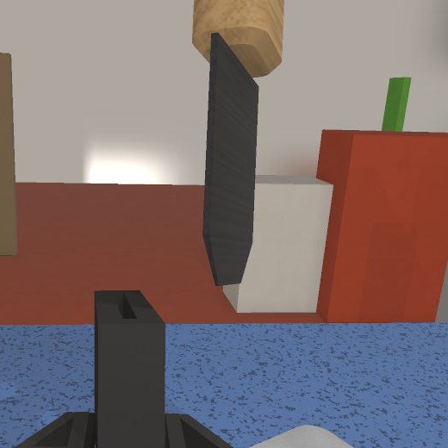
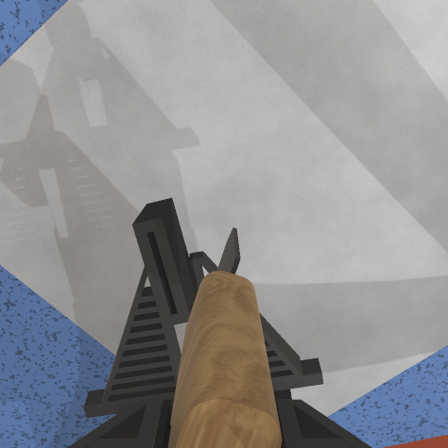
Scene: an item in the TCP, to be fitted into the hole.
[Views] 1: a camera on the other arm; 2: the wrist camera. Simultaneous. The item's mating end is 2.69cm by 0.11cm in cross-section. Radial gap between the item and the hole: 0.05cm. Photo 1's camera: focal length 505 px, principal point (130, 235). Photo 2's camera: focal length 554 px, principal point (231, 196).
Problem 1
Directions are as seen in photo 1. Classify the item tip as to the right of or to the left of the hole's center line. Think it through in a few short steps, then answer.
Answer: Leading end at (228, 284), hole at (123, 303)
Gap along the axis ≈ 3.2 mm
Pushed straight in, it lands at (228, 302)
Its miss has a component of 105.7 px to the right
Scale that way ≈ 5.74 px/mm
Offset = 105.7 / 5.74 = 18.4 mm
Answer: right
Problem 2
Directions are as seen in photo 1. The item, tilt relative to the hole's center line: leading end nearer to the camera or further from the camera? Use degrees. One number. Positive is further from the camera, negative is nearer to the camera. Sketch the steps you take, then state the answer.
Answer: Leading end at (228, 284)
30 mm back along its center line: (235, 116)
If it were straight, that would be at (230, 113)
The difference has a component of 2.5 px further from the camera
At about 1.37 px/mm, that's 2.5 / 1.37 = 1.8 mm
Its back end leans asin(1.8 / 30) = 3° that way, so its leading end points nearer to the camera
Answer: -3
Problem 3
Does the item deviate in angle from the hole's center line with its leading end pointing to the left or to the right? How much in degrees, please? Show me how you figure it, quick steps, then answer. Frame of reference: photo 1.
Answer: Leading end at (228, 284)
30 mm back along its center line: (235, 116)
If it were straight, that would be at (230, 113)
The difference has a component of 6.6 px to the right
At about 5.73 px/mm, that's 6.6 / 5.73 = 1.2 mm
Its back end leans asin(1.2 / 30) = 2° that way, so its leading end points to the left
Answer: 2° left
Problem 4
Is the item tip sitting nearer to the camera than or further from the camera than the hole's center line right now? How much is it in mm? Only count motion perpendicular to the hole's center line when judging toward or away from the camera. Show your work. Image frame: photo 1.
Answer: Photo 1: leading end at (228, 284), hole at (123, 303)
Photo 2: leading end at (220, 263), hole at (162, 273)
Let g be the gap along the axis, d the offset away from photo 1's camera, and s the offset to the right in photo 1
s ≈ 18.4 mm
In photo 1 it looks 3.4 mm out along the axis: 0.99 g + 0.16 d - 0.02 s = 3.4
In photo 2 it looks -8.9 mm out along the axis: 0.38 g - 0.84 d - 0.39 s = -8.9
Solving: g = 3.2 mm, d = 3.5 mm
Answer: 3.5 mm further
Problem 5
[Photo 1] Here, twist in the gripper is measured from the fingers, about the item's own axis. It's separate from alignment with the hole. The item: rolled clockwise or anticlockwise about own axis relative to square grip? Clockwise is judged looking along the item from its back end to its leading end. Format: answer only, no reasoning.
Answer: clockwise
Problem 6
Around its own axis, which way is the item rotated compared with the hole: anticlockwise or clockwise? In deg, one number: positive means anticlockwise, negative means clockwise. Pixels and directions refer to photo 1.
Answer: -32
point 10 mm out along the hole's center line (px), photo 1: (123, 246)
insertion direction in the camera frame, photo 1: [0.00, 1.00, 0.02]
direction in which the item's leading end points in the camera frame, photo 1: [-0.05, 1.00, -0.04]
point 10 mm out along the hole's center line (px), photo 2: (157, 286)
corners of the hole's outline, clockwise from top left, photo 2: (146, 232), (153, 231), (177, 313), (171, 314)
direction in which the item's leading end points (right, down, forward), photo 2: [-0.02, -0.16, 0.99]
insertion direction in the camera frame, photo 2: [0.02, -0.22, 0.97]
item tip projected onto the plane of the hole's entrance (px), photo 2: (220, 259)
